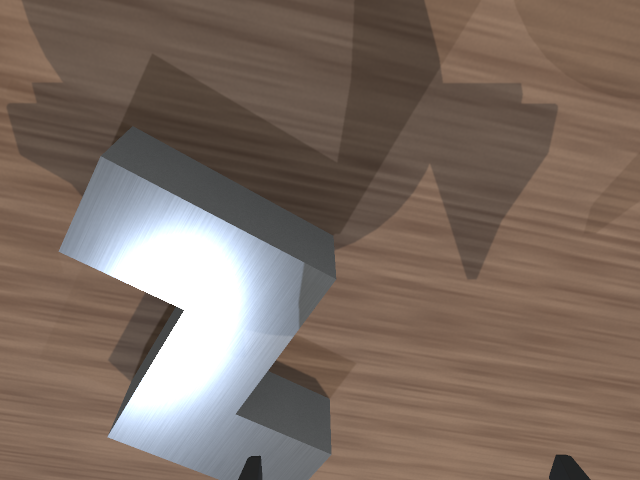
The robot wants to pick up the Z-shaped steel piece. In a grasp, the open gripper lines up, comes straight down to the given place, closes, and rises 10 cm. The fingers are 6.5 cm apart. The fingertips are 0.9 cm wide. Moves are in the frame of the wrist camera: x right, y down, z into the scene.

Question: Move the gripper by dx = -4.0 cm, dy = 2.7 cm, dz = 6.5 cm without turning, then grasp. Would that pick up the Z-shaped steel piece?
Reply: No.
